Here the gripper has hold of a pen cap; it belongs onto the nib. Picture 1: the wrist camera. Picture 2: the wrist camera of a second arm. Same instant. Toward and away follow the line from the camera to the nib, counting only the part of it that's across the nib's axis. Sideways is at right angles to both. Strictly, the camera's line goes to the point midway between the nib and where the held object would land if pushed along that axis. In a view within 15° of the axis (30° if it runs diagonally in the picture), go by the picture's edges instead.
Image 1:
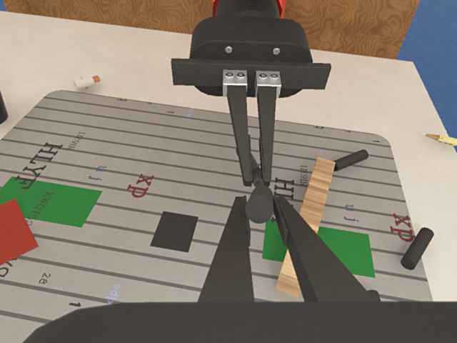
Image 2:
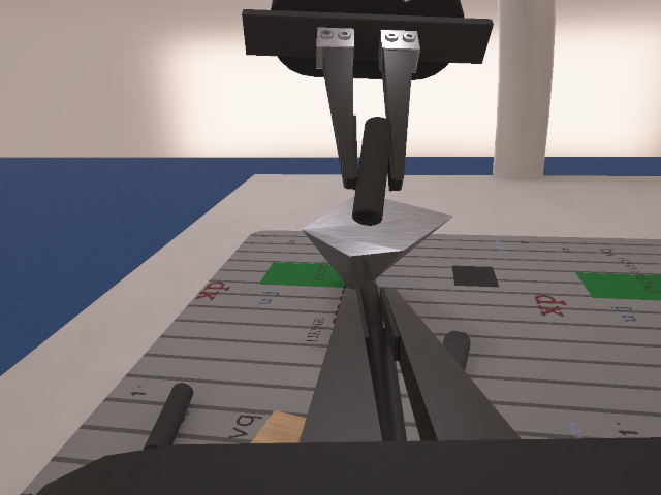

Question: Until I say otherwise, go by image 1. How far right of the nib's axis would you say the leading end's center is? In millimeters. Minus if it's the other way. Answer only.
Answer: -1.1
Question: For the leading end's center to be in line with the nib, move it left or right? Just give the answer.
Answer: right
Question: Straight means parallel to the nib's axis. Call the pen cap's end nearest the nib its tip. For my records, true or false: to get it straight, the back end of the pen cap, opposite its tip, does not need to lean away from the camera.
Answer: False
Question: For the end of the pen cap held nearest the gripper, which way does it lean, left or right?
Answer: left
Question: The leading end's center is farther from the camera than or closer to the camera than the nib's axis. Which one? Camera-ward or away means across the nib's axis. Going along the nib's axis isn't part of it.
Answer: closer
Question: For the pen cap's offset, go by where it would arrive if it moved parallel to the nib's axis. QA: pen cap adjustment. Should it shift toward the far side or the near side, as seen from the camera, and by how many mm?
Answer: Far side, 2.4 mm
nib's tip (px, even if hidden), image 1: (261, 189)
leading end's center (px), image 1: (262, 196)
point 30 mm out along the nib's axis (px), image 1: (271, 209)
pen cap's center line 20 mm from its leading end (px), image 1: (260, 201)
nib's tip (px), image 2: (365, 258)
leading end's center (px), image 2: (367, 218)
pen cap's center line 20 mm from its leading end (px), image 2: (372, 170)
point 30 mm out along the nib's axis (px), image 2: (357, 192)
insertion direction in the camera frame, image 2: [0.05, 0.78, -0.63]
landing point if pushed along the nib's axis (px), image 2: (371, 255)
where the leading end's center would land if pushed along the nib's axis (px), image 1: (257, 186)
